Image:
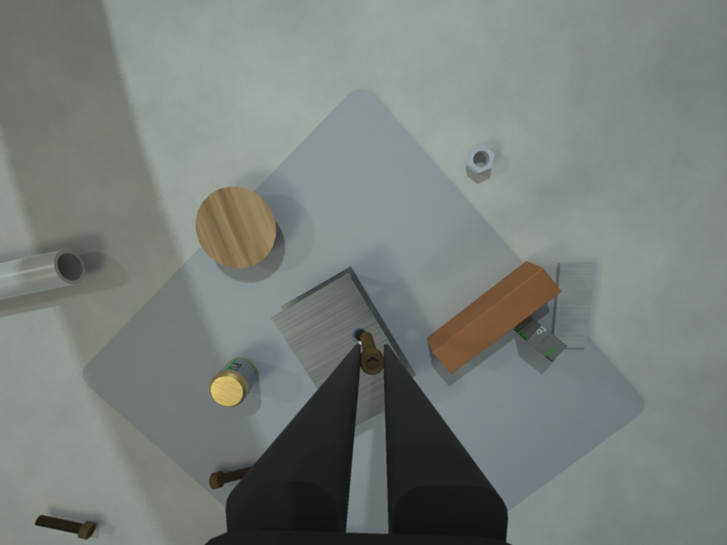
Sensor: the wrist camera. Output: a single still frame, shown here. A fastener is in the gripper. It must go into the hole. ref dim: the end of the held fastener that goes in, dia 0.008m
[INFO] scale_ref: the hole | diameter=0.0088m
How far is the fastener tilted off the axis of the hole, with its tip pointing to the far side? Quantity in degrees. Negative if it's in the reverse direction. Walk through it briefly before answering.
If it were straight, the fastener would be seen about 21° from end-on
It's seen about 16° from end-on
Its tail end leans 21 - 16 = 5° to the near side, so its tip points to the far side
Answer: 5
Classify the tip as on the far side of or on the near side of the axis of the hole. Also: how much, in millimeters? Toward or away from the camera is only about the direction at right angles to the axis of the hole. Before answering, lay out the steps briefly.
Tip at (366, 337), hole at (360, 335)
Gap along the axis ≈ 23.4 mm
Pushed straight in, it lands at (367, 325)
Its miss has a component of 11.3 px to the near side
Scale that way ≈ 1.38 px/mm
Offset = 11.3 / 1.38 = 8.2 mm
Answer: 8.2 mm to the near side
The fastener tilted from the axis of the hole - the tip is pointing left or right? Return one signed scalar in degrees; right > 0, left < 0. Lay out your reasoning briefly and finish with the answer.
Tip at (366, 337)
30 mm back along its center line: (370, 353)
If it were straight, that would be at (365, 357)
The difference has a component of 4.5 px right
At about 1.83 px/mm, that's 4.5 / 1.83 = 2.5 mm
Its tail end leans asin(2.5 / 30) = 5° that way, so its tip points left
Answer: -5
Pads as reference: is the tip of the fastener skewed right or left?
Left
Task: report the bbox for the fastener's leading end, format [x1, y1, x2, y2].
[360, 331, 372, 343]
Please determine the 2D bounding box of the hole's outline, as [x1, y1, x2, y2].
[354, 329, 367, 341]
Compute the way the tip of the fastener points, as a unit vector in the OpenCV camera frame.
[-0.06, -0.10, 0.99]
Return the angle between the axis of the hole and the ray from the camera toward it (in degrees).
21
